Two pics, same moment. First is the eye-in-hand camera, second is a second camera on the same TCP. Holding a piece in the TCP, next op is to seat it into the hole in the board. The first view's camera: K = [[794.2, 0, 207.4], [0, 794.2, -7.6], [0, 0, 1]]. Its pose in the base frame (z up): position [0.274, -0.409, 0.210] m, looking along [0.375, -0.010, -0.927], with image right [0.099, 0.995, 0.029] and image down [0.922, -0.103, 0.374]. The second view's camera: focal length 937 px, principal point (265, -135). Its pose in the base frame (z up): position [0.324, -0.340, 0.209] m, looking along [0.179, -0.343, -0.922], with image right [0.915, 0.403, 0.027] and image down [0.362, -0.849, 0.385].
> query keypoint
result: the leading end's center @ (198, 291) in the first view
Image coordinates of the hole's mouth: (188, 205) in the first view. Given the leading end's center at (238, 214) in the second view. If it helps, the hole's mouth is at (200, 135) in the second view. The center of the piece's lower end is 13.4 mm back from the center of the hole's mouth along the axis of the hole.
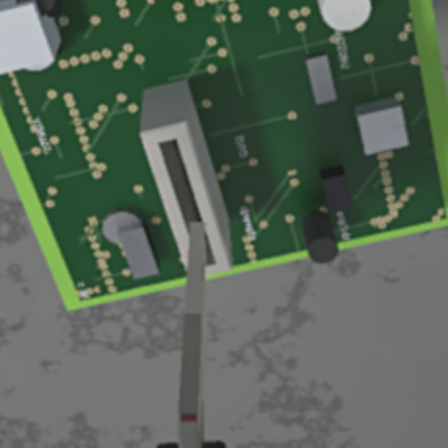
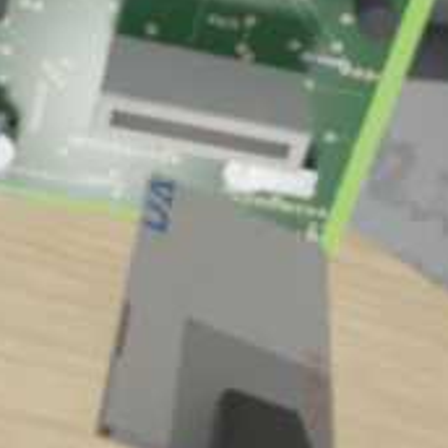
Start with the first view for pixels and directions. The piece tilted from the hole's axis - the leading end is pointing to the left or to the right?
right
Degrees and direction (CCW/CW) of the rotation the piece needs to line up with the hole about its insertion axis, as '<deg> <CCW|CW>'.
14 CCW
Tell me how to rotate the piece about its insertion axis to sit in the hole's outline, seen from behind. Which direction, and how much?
Counterclockwise, 14 degrees
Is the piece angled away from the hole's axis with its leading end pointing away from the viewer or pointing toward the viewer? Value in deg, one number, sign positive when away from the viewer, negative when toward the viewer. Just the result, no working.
+2
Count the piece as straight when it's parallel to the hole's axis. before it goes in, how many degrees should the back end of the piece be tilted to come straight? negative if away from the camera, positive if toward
-2°
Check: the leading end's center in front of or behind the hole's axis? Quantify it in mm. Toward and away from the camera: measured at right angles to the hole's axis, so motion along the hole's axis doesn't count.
5.0 mm behind
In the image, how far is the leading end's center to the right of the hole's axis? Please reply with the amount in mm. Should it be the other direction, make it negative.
+1.4
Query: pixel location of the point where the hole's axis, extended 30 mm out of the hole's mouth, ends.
(189, 357)
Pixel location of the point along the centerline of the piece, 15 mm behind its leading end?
(195, 373)
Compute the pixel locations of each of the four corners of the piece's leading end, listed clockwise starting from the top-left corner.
(190, 221), (205, 221), (206, 356), (192, 356)
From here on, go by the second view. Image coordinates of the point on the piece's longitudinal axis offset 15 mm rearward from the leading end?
(230, 317)
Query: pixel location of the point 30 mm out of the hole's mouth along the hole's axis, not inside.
(190, 320)
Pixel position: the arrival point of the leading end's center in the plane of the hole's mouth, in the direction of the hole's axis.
(238, 142)
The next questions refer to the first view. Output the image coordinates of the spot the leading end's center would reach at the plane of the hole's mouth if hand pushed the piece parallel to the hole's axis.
(197, 230)
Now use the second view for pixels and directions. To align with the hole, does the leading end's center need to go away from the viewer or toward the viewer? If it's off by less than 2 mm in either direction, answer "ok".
ok
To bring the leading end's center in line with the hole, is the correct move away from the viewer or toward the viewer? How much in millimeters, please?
1.0 mm toward
